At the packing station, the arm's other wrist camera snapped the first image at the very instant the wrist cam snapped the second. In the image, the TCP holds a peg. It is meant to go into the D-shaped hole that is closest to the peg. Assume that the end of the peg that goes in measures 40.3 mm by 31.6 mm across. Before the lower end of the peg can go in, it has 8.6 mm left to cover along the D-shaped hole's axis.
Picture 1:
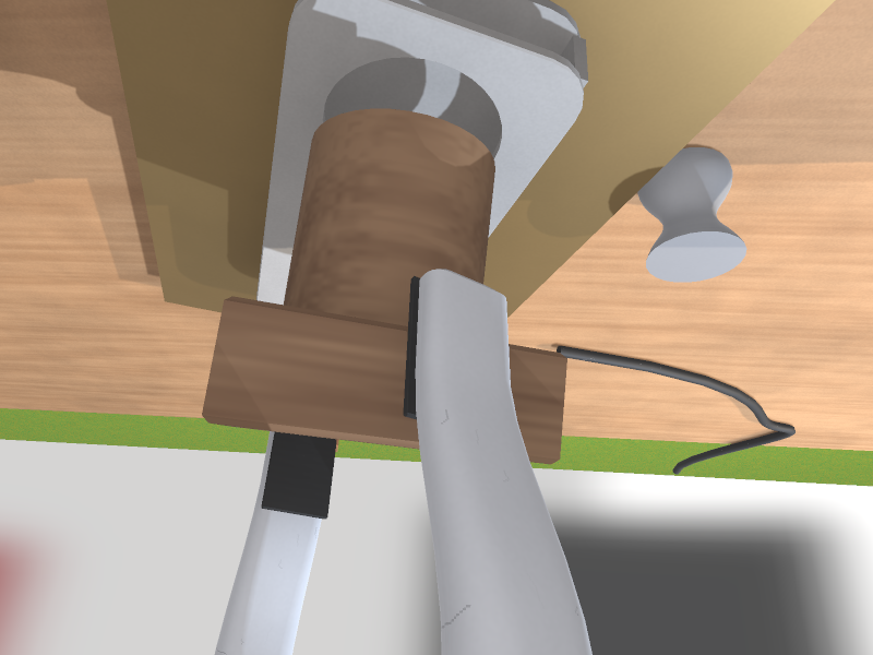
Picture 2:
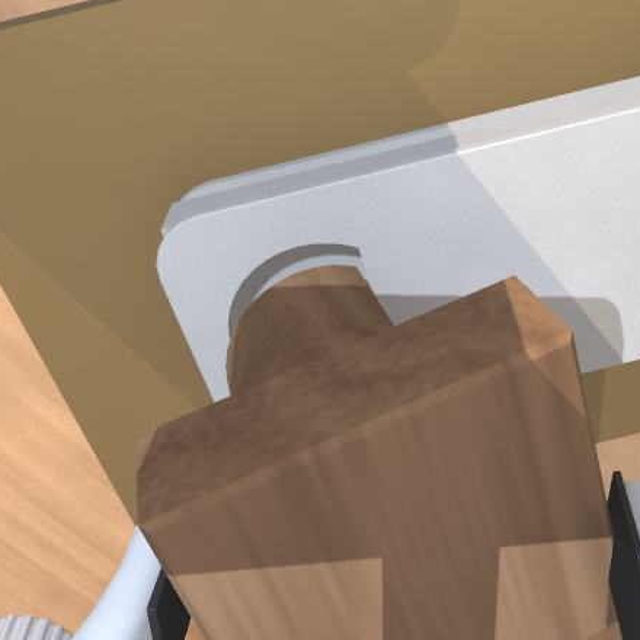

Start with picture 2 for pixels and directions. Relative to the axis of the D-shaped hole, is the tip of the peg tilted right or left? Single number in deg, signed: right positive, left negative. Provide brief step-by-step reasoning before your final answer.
Tip at (327, 355)
50 mm back along its center line: (403, 525)
If it were straight, that would be at (325, 560)
The difference has a component of 77.5 px right
At about 6.82 px/mm, that's 77.5 / 6.82 = 11.4 mm
Its rear end leans asin(11.4 / 50) = 13° that way, so its tip points left
=> -13
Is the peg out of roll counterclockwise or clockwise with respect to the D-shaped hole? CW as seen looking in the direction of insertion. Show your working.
Across its tip, its midline runs from (253, 386) to (398, 325)
Matched to the D-shaped hole, that would run from (252, 385) to (398, 326)
So it's rolled about 2° counterclockwise
=> Counterclockwise
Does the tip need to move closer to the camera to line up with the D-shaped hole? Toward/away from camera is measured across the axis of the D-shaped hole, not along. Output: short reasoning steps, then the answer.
Picture 2: tip at (327, 355), D-shaped hole at (325, 326)
Picture 1: tip at (403, 162), D-shaped hole at (412, 134)
Let g be the gap along the axis, d the offset away from picture 2's camera, and s the offset to the right in picture 2
s ≈ 0.4 mm
In picture 2 it looks 5.8 mm out along the axis: 0.56 g + 0.83 d = 5.8
In picture 1 it looks 6.0 mm out along the axis: 0.72 g - 0.33 d + 0.61 s = 6.0
Solving: g = 8.6 mm, d = 1.2 mm
=> Yes
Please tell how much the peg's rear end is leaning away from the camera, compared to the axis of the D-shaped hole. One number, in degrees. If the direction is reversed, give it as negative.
-6
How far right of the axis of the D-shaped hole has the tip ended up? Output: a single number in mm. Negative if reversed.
+0.4
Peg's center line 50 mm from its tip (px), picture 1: (372, 387)
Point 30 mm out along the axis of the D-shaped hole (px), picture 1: (400, 244)
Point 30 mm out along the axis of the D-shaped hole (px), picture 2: (324, 422)
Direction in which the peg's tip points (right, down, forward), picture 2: [-0.34, -0.35, 0.87]
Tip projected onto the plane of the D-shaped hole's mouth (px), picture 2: (327, 331)
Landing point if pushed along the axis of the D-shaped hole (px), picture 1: (407, 132)
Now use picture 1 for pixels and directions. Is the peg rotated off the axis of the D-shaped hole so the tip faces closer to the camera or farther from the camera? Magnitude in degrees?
Closer, 14°
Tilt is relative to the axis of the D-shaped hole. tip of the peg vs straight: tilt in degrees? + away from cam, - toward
-14°
